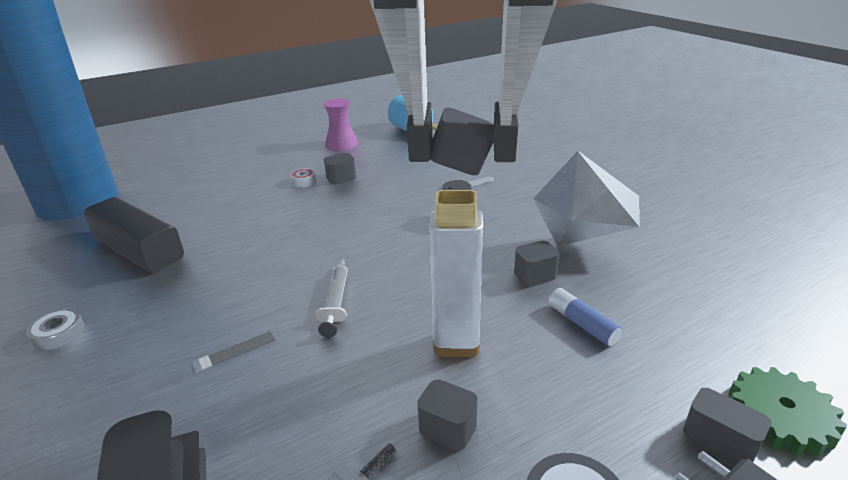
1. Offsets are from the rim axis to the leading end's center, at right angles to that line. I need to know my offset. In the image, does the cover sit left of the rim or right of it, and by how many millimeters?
Left of it, 1 mm
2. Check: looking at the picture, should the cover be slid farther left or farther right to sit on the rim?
Farther right
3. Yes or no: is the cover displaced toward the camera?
No
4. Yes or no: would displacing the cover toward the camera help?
Yes
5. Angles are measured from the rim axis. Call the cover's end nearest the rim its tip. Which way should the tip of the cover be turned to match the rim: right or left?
Right
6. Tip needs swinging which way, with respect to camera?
Toward the camera.
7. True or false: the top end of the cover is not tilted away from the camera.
True
